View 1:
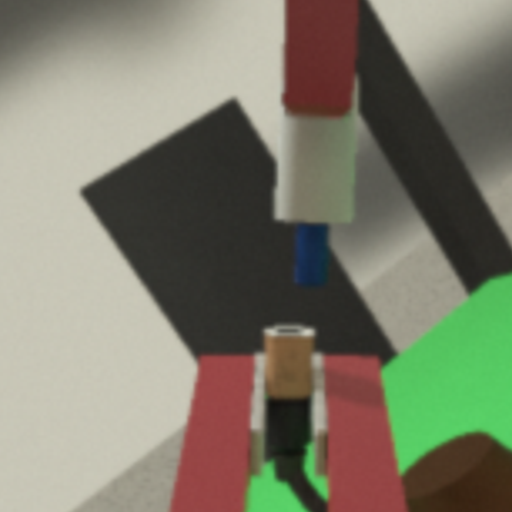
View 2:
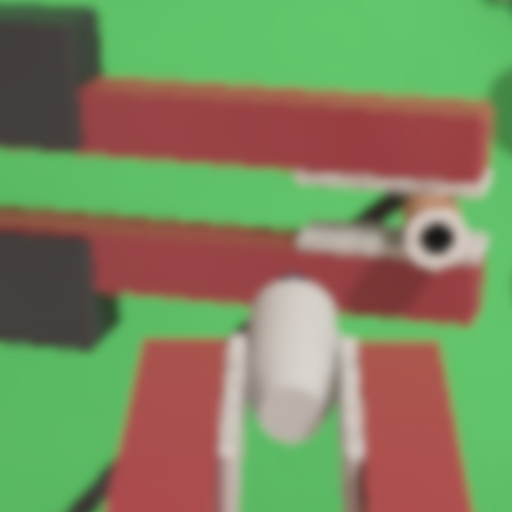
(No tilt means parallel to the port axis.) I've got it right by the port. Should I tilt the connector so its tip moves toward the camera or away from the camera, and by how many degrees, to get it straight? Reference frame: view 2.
Tip away from the camera, 2°
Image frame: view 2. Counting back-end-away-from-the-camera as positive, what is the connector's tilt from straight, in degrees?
2 degrees
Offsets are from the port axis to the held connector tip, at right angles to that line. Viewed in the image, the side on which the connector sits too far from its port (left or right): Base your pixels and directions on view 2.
Left
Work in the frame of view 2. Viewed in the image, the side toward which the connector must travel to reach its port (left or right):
Right
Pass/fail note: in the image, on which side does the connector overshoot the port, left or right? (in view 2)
Left
